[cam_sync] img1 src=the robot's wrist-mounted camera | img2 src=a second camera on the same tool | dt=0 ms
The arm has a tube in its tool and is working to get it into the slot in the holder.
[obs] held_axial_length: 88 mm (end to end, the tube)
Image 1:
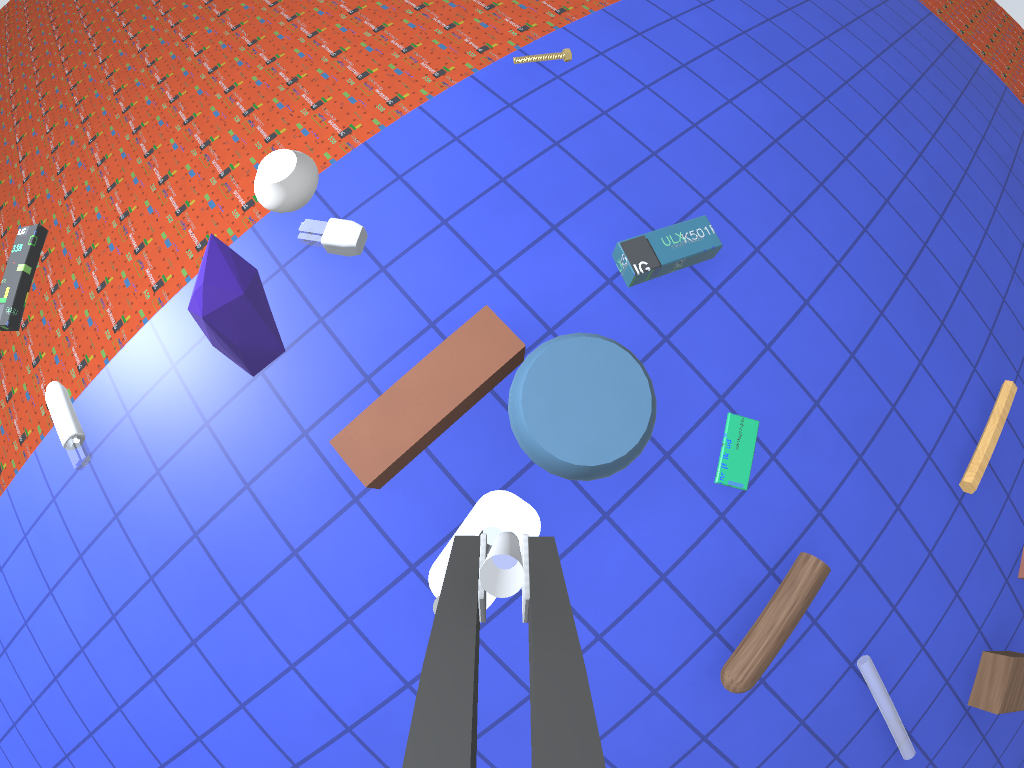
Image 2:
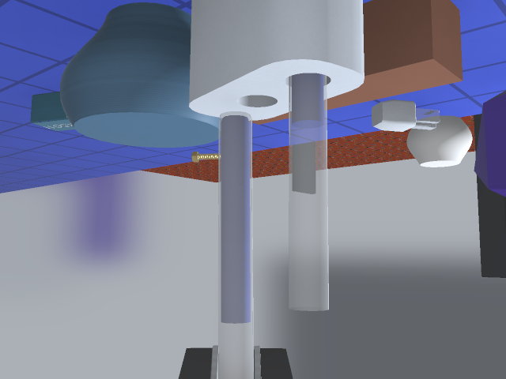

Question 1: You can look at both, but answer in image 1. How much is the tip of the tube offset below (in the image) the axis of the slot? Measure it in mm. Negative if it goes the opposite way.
+0.4
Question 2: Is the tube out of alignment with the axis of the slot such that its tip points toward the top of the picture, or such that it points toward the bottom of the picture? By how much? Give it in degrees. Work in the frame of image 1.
down, 0.1°
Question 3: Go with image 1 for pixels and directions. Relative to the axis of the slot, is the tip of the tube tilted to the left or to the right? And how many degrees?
right, 0.9°
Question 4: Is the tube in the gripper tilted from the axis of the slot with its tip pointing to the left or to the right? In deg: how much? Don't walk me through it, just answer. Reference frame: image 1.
right, 0.9°
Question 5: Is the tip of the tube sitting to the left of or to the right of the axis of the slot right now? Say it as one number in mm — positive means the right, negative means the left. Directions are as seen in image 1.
+5.3
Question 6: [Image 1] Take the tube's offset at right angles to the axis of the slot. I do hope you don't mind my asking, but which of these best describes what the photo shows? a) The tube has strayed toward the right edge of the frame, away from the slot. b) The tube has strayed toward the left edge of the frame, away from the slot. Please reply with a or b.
a
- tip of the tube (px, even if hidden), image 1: (507, 542)
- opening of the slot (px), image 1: (492, 540)
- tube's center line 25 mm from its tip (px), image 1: (506, 548)
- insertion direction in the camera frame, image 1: [-0.03, 0.24, 0.97]
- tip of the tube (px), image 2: (235, 115)
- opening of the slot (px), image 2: (257, 101)
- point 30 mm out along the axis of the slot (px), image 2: (256, 223)
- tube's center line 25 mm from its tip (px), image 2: (235, 218)
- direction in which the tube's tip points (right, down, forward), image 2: [-0.01, -0.99, 0.13]
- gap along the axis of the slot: 3.7 mm
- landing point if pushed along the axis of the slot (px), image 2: (235, 100)
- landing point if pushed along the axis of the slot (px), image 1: (507, 541)
